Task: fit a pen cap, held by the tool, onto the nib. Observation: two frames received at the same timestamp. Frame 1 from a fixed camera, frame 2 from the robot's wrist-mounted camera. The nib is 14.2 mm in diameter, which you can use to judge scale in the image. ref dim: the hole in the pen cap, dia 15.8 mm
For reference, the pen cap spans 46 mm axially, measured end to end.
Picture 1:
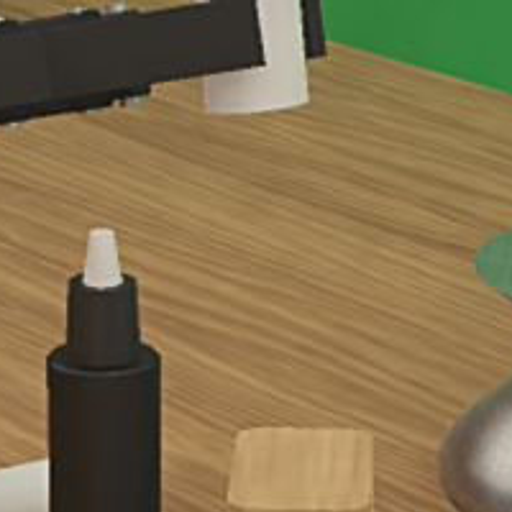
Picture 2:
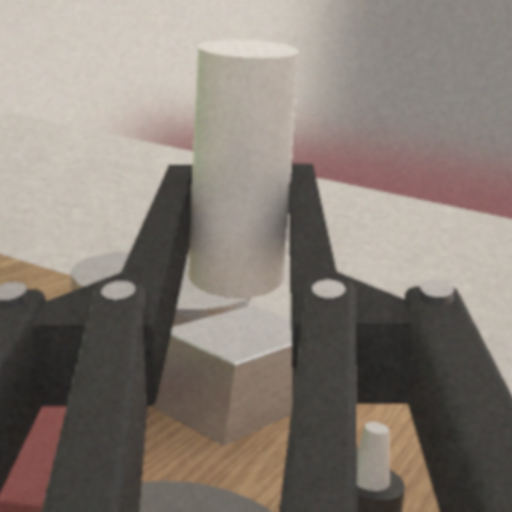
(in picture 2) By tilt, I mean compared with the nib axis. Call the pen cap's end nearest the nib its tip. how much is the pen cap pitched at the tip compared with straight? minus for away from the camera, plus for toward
-9°
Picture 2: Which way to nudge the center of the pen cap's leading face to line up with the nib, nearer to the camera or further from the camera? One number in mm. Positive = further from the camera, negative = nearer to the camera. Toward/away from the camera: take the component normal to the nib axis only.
-14
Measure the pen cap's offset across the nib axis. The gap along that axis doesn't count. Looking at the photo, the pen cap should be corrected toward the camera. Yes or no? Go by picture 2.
Yes
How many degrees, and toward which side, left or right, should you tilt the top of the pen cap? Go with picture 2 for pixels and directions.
4 degrees, right
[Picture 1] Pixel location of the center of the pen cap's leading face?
(257, 107)
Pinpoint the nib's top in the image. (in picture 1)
(101, 232)
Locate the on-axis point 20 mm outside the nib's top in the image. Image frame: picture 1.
(100, 125)
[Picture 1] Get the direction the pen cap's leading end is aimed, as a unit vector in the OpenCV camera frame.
[0.11, 0.96, 0.24]
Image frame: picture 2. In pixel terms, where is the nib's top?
(376, 427)
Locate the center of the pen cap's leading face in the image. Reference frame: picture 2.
(236, 276)
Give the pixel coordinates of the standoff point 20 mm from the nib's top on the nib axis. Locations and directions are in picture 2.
(393, 317)
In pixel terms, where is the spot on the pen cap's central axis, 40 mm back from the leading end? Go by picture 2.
(246, 77)
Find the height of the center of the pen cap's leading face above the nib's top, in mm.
19 mm
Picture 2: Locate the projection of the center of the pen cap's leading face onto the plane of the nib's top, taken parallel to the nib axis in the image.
(223, 369)
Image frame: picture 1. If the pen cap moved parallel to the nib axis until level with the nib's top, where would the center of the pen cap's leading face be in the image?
(256, 204)
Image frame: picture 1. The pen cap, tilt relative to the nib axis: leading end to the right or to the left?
right
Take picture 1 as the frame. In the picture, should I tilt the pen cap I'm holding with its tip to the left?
Yes
